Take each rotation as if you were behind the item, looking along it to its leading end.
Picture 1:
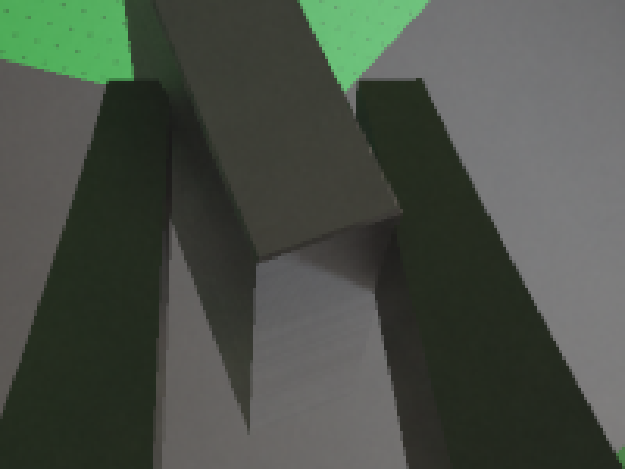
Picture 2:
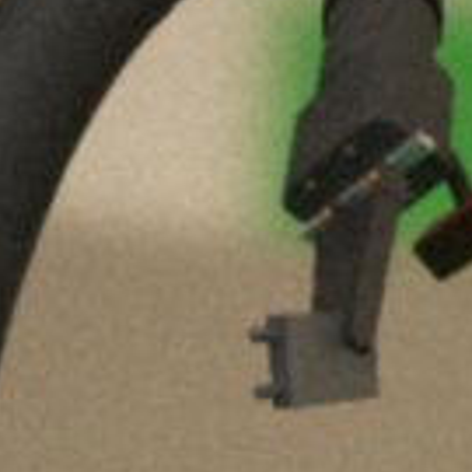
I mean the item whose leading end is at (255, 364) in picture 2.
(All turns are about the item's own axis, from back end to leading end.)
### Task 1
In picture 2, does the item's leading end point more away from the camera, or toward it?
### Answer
toward

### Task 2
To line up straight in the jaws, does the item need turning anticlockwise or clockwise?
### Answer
clockwise
